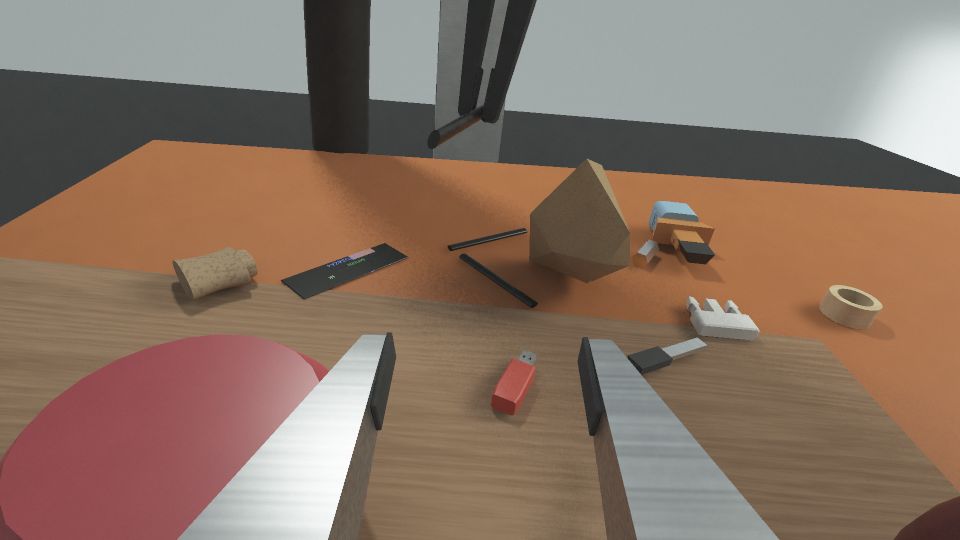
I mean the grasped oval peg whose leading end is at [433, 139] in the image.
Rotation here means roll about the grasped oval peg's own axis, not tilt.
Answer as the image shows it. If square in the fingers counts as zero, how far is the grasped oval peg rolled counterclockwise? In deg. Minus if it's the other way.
-20
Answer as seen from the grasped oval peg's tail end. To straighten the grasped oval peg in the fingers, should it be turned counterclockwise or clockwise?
Clockwise
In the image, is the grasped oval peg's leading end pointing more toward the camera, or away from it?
Toward
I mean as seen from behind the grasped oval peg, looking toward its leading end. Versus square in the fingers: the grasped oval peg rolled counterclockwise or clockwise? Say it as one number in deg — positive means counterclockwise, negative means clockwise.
20
